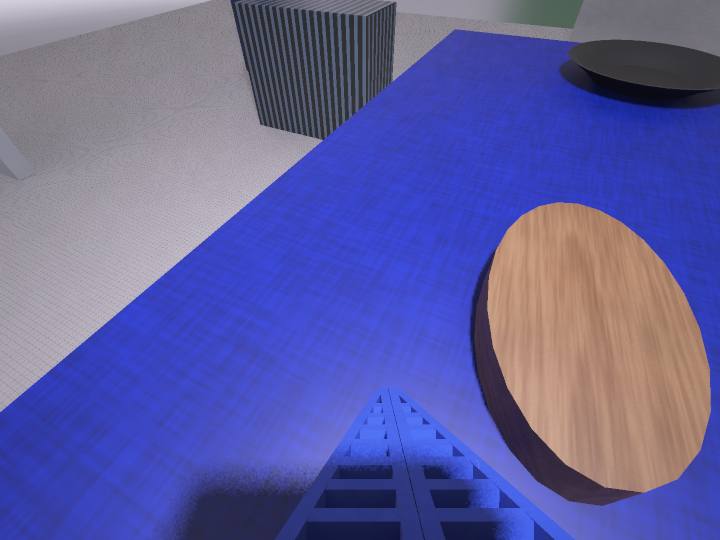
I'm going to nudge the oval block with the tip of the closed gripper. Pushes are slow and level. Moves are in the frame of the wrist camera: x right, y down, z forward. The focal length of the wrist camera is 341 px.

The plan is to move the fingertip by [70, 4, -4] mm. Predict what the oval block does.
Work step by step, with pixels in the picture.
The push goes from [387, 395] to [559, 408].
In the picture, it goes mostly right.
The center of mass is at [574, 316].
The push's line passes below the center of mass.
Pushing right, below the center of mass, turns it counterclockwise.
Answer: It slides, and turns counterclockwise by about 15° (seen from above).
